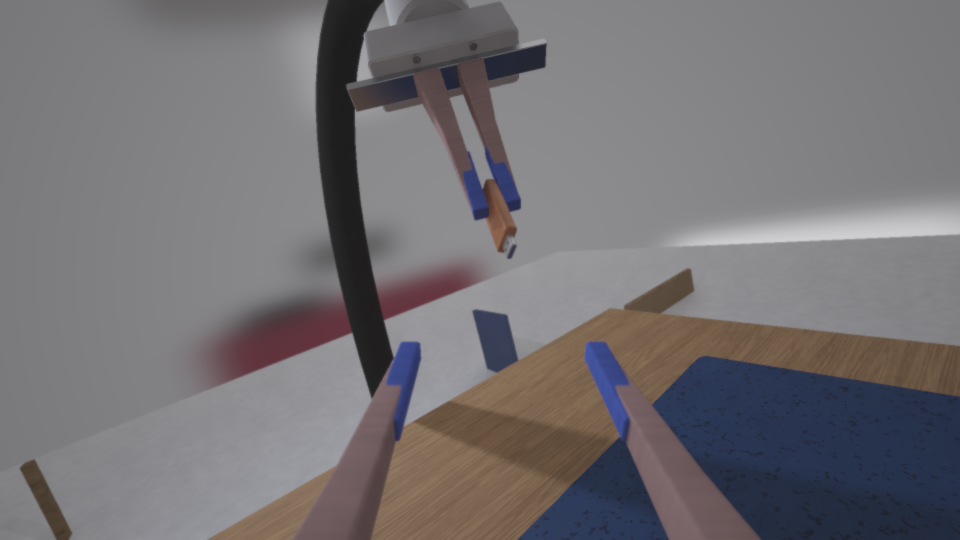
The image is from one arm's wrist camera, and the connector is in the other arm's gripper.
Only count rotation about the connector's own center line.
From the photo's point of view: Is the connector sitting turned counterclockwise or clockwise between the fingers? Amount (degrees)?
Clockwise, 23 degrees
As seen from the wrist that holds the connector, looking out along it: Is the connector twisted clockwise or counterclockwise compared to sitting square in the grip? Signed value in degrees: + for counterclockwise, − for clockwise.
23
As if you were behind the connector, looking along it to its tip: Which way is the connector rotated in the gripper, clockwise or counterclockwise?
Counterclockwise
